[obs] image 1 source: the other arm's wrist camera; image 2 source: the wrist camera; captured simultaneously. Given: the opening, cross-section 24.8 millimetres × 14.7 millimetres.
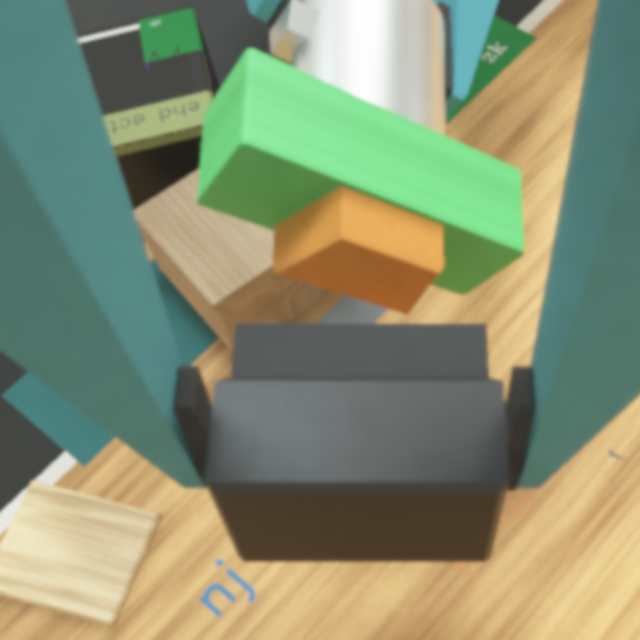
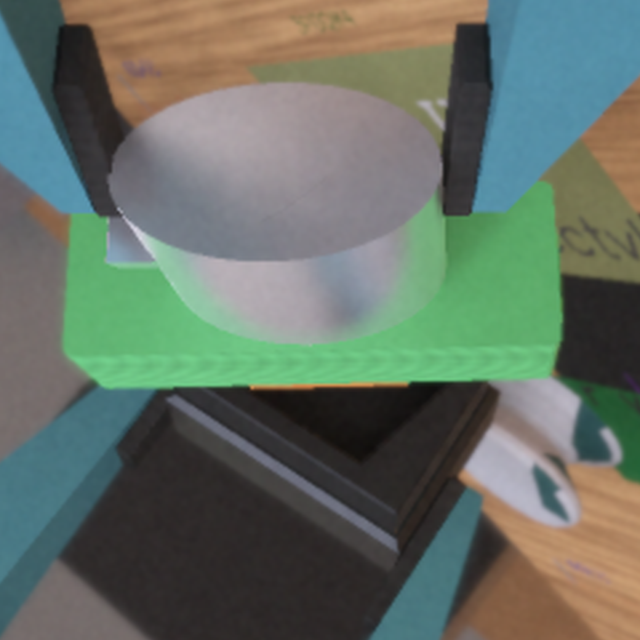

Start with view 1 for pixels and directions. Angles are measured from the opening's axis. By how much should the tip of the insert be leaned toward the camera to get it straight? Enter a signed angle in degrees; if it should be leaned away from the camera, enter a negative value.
8°
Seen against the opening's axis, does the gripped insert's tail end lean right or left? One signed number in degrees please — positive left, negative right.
0
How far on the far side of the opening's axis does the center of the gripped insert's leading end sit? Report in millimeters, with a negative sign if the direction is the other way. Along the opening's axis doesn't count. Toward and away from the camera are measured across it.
-0.5
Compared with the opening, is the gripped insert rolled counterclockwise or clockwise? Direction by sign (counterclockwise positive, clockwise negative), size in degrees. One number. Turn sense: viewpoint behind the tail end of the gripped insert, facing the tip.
33
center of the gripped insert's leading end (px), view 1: (367, 276)
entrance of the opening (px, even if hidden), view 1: (364, 366)
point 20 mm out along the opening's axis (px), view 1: (367, 249)
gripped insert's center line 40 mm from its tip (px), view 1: (371, 47)
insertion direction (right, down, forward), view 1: [0.00, 0.90, -0.43]
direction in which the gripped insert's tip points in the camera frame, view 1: [0.00, 0.95, -0.30]
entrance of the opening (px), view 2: (332, 369)
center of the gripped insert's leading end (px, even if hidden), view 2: (329, 327)
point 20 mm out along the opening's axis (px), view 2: (330, 305)
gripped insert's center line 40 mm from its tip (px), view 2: (286, 205)
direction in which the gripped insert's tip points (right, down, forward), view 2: [0.09, 0.34, 0.94]
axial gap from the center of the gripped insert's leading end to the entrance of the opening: 14.8 mm
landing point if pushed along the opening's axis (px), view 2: (331, 373)
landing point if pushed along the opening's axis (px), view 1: (365, 365)
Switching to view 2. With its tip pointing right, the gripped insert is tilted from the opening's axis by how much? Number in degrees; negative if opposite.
5
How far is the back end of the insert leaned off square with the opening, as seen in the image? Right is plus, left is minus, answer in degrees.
-5°
